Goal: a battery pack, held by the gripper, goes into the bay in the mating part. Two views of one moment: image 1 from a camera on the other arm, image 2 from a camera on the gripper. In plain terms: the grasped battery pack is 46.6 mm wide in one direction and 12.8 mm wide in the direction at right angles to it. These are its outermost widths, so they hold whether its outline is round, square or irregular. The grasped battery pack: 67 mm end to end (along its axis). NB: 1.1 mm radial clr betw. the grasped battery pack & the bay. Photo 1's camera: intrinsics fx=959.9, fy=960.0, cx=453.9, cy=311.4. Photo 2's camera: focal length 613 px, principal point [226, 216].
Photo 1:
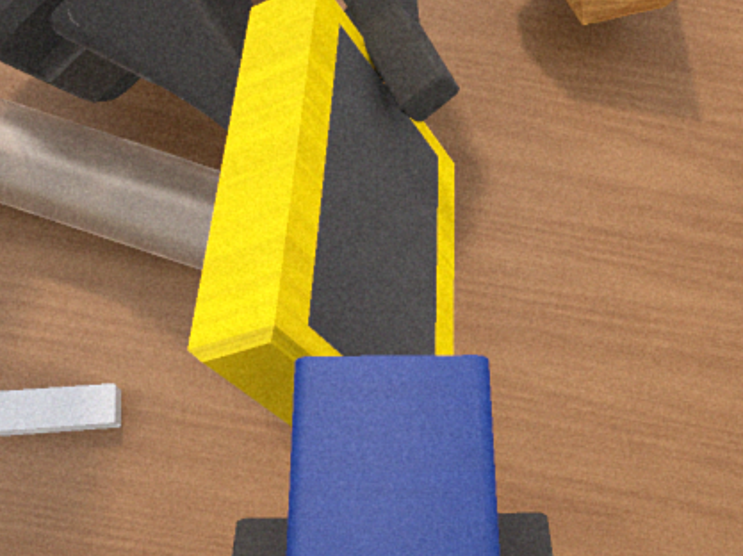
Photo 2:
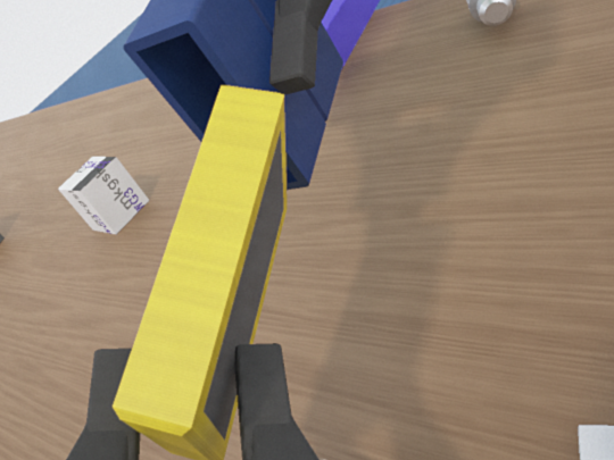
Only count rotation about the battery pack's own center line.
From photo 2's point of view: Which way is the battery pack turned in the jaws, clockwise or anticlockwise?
anticlockwise
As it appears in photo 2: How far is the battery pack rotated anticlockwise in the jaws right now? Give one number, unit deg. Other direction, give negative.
9
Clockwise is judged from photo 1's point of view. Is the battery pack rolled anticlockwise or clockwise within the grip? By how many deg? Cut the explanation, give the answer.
clockwise, 9°
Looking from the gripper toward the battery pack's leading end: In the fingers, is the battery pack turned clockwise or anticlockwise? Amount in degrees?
anticlockwise, 9°
